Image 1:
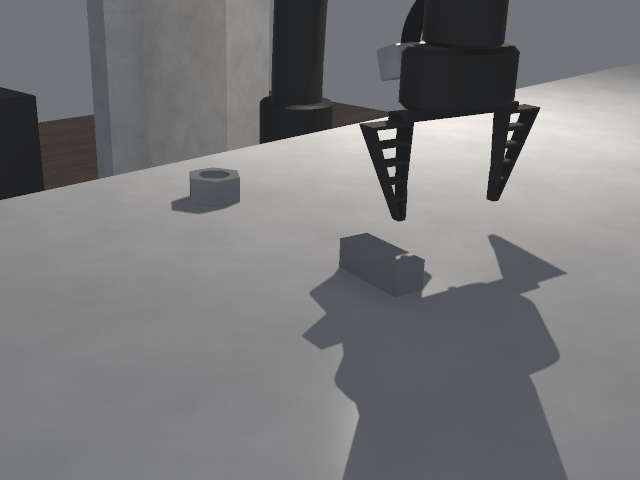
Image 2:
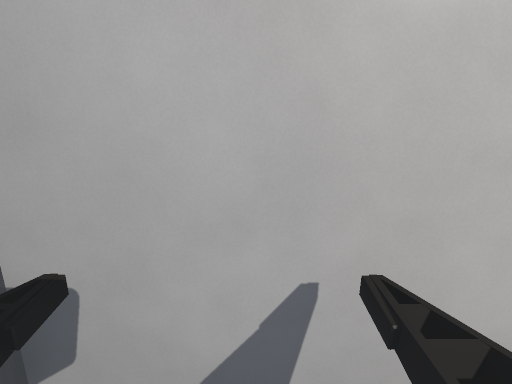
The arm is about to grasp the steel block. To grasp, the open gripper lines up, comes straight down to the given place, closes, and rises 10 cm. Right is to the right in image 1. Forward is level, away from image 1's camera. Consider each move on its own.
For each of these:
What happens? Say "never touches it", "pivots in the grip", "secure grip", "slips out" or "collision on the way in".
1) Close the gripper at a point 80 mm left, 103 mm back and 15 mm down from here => collision on the way in
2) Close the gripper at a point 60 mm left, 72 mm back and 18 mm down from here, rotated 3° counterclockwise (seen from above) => secure grip
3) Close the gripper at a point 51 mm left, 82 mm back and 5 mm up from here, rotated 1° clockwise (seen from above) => never touches it
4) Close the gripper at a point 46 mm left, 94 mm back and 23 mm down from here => collision on the way in
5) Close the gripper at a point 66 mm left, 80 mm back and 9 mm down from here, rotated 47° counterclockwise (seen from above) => secure grip
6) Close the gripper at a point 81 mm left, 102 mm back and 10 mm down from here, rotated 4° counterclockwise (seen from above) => collision on the way in
